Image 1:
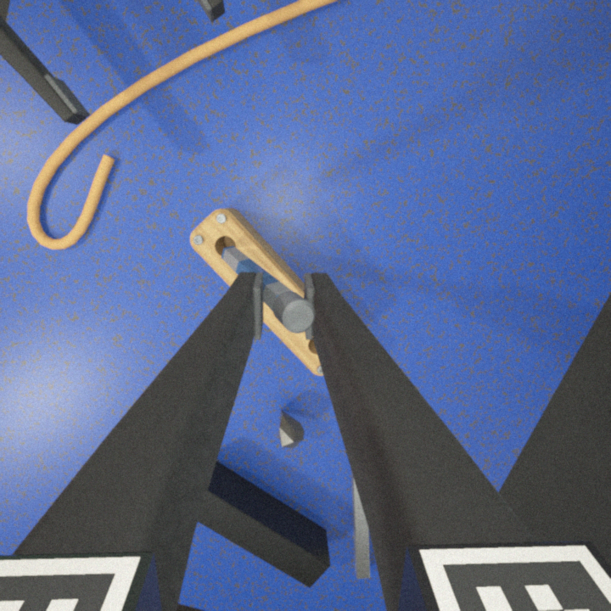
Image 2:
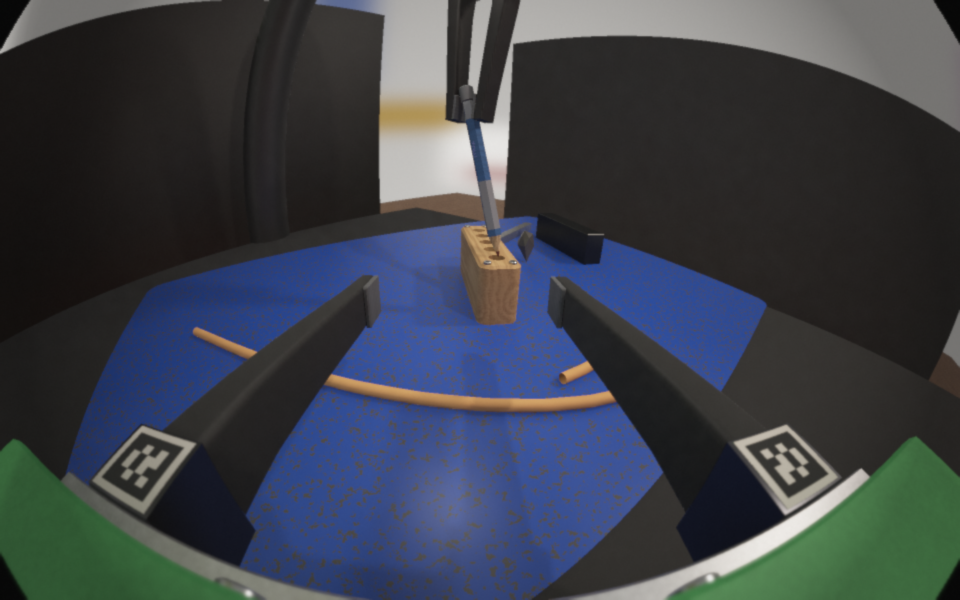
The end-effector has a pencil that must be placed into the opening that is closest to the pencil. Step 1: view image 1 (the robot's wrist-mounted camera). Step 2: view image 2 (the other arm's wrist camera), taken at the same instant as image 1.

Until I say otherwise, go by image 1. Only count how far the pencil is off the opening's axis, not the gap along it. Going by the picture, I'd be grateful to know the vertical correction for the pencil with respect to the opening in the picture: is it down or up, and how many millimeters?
Up, 2.2 mm

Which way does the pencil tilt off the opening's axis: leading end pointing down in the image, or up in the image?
up

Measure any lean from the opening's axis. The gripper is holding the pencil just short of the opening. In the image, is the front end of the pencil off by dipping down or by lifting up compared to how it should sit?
up

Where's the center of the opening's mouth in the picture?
x=225, y=246

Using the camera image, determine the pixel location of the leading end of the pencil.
x=225, y=250

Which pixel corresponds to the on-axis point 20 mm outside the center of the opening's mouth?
x=219, y=250

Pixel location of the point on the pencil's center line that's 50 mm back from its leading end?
x=246, y=269

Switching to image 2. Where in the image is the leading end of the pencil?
x=498, y=256

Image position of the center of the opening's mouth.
x=496, y=257

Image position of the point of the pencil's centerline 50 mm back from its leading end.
x=484, y=181

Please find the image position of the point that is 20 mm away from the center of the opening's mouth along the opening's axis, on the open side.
x=498, y=228

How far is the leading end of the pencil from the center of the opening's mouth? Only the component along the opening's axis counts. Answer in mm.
0.3 mm

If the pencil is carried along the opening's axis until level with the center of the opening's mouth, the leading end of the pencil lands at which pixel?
x=498, y=256

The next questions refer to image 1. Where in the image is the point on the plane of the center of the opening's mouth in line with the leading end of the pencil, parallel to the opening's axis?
x=225, y=250

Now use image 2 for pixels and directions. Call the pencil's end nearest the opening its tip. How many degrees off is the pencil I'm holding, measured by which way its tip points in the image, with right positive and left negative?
14°

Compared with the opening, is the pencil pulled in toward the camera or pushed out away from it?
Pushed out
